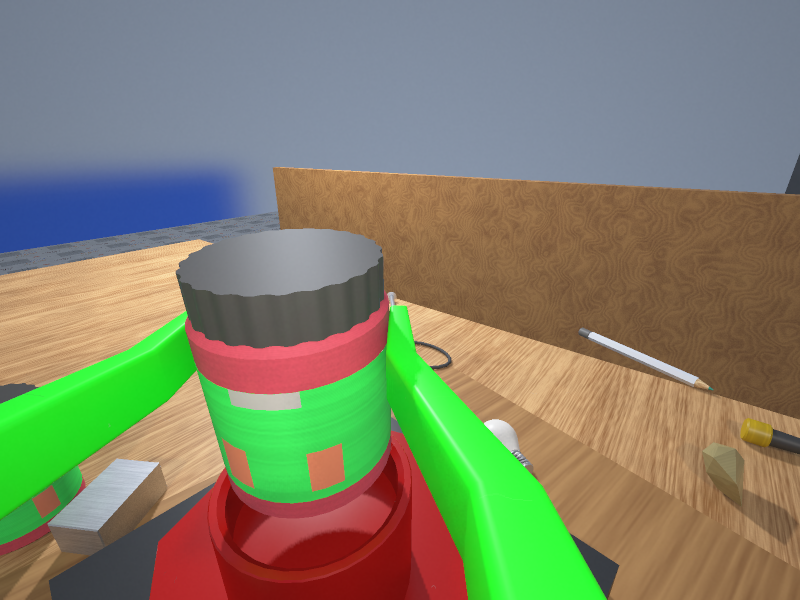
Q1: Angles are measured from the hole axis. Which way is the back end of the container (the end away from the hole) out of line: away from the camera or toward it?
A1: Toward it
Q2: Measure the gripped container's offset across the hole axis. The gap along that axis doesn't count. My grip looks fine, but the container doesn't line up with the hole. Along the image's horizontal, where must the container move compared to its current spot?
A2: To the left of it.
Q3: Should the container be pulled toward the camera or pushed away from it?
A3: pulled
